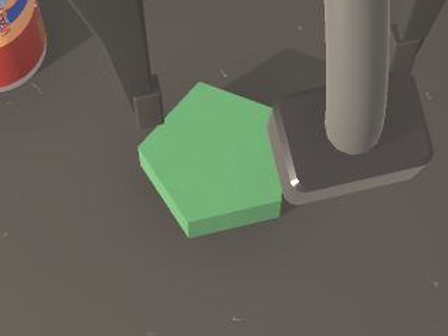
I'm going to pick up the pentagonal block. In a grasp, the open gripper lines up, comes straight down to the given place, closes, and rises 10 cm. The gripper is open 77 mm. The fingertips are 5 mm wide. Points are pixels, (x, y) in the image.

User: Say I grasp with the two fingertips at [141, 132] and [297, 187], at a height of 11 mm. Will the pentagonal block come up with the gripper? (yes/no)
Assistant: yes
